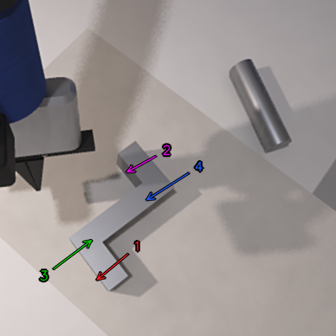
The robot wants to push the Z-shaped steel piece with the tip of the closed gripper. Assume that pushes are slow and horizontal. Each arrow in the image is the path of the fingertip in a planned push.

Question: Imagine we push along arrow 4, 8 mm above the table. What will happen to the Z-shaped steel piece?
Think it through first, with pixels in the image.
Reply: The push goes from [188, 173] to [147, 199].
In the image, it goes mostly left.
The center of mass is at [121, 215].
The push's line passes through the center of mass.
Pushing left, through the center of mass, slides it with almost no turn.
Answer: It slides along with almost no turn.
